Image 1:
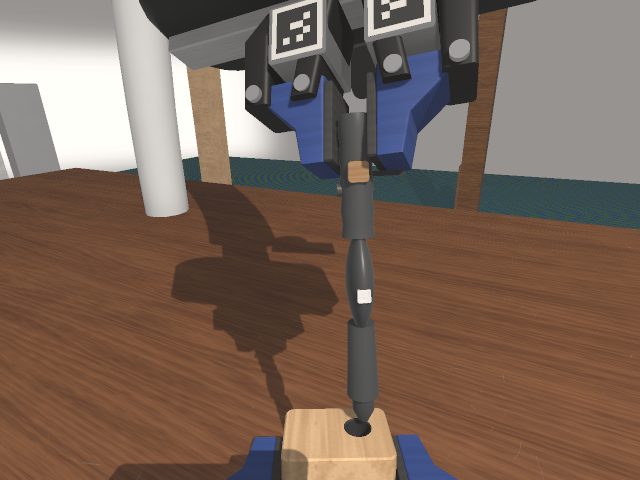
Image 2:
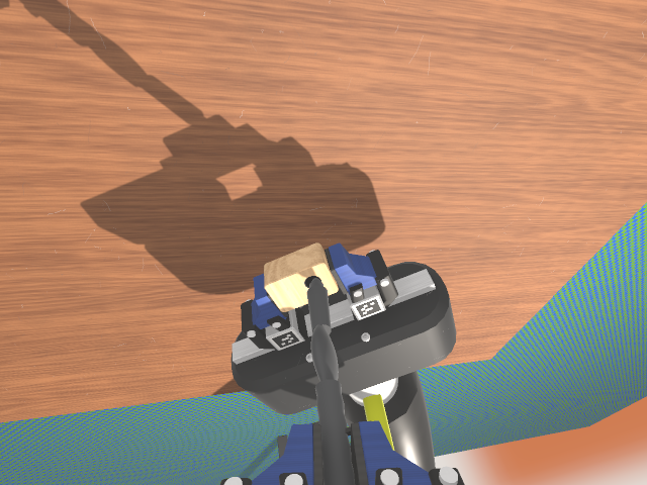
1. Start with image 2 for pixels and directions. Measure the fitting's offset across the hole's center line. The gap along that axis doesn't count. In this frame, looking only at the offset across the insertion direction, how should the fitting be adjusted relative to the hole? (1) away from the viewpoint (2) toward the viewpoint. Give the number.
1
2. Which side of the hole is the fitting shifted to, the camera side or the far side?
The camera side, 2.3 mm.
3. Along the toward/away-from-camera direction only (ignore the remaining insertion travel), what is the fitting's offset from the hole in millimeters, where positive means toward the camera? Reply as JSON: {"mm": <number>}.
{"mm": 2.3}
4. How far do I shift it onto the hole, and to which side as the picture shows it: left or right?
1.6 mm to the left
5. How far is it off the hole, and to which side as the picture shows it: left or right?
1.6 mm to the right
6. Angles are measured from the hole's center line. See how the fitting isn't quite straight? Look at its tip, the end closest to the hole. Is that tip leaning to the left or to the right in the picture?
Right
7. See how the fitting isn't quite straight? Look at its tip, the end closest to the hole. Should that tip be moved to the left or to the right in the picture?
Left
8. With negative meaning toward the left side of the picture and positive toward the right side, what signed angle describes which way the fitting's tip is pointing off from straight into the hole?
+2.7°
